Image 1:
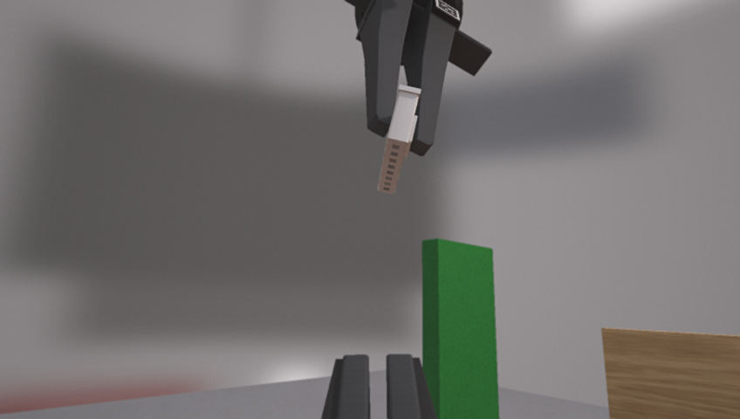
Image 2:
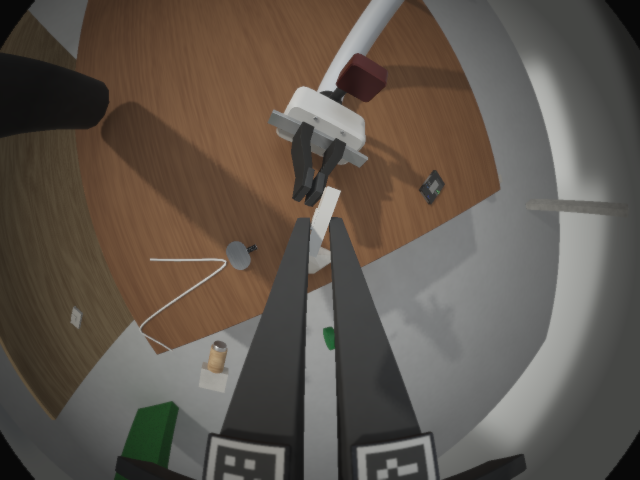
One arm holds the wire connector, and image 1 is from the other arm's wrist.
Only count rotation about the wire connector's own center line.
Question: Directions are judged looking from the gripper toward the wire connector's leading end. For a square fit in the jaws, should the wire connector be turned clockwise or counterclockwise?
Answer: counterclockwise

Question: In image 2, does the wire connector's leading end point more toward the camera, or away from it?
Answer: away
